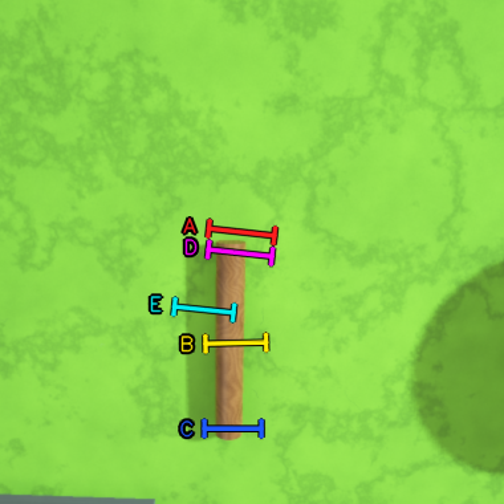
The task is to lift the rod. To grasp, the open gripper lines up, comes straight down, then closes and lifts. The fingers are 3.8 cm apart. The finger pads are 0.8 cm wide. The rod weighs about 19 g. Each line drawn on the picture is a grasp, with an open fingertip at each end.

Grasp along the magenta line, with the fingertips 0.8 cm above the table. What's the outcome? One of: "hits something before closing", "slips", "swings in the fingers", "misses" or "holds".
holds
